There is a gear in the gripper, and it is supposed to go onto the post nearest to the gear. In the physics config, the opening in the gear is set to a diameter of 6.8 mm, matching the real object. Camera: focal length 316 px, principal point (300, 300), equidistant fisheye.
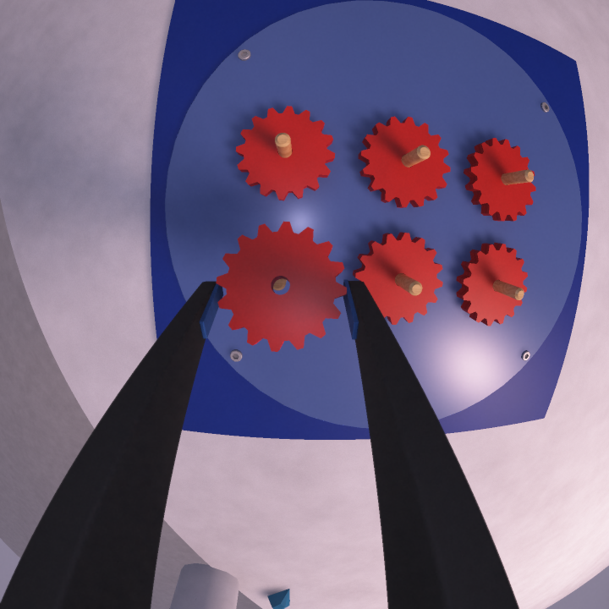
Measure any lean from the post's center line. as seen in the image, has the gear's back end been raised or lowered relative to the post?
it's been raised.
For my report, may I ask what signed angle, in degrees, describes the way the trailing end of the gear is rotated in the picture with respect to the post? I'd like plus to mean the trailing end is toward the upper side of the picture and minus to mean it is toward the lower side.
+17.4°
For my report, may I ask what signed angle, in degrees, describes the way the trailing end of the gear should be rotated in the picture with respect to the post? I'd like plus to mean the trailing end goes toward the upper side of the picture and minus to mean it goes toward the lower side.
-17.4°
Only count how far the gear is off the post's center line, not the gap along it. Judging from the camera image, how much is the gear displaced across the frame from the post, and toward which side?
2 mm toward the right
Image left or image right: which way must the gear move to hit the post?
Image left
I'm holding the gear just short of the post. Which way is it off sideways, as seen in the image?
Right.
